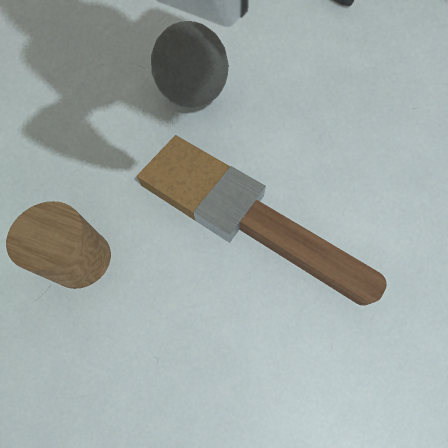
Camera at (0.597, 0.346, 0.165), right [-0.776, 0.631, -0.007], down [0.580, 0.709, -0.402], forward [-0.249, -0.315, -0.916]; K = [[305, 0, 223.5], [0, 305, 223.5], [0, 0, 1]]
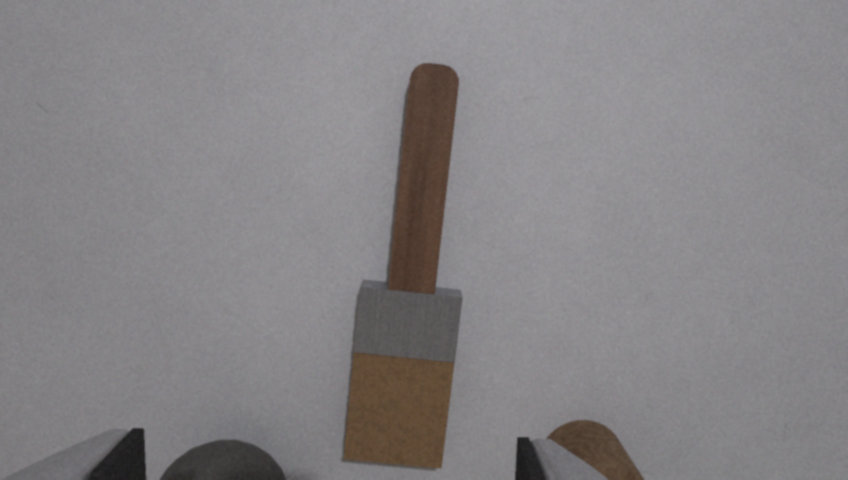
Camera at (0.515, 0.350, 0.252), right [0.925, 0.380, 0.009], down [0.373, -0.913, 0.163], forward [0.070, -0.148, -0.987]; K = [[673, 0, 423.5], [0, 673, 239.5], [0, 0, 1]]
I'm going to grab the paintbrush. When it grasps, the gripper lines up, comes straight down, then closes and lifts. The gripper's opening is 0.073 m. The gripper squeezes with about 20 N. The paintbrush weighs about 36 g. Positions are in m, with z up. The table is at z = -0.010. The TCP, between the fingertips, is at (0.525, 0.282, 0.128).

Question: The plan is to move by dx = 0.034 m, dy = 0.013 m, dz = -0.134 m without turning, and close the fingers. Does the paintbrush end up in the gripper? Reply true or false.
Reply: false

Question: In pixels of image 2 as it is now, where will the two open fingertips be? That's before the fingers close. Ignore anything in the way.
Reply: (374, 301) and (559, 306)

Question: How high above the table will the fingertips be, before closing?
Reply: 0.004 m
